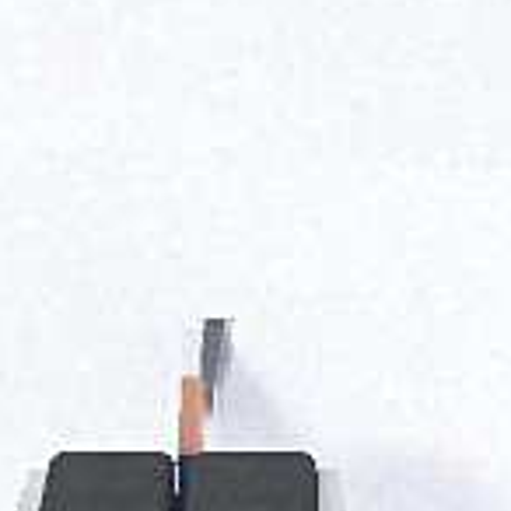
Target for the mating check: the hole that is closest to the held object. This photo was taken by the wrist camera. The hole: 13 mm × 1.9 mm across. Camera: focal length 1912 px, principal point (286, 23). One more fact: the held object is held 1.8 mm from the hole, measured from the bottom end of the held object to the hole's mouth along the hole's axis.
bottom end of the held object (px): (195, 386)
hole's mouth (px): (210, 382)
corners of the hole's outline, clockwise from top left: (205, 320), (234, 321), (214, 440), (187, 439)
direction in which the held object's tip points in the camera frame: [0.00, -0.66, 0.75]
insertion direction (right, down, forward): [-0.06, -0.66, 0.75]
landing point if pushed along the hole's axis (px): (194, 364)
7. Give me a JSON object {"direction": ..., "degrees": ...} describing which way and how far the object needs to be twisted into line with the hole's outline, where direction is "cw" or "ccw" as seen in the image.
{"direction": "cw", "degrees": 7}
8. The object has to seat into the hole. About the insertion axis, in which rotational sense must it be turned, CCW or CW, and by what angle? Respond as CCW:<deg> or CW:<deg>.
CW:7
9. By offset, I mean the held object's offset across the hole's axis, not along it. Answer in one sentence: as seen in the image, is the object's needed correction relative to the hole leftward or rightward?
Its needed correction is rightward.
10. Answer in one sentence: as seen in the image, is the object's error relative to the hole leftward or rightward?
Its error is leftward.
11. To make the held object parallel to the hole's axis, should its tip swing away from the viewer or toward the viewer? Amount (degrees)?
0°
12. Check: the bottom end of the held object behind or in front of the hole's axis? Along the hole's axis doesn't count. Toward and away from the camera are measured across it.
in front
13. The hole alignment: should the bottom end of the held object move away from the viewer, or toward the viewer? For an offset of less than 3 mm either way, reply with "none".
none
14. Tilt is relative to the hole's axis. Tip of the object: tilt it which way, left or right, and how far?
4° to the left
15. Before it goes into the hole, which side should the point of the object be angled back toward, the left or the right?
It should be angled back toward the left.
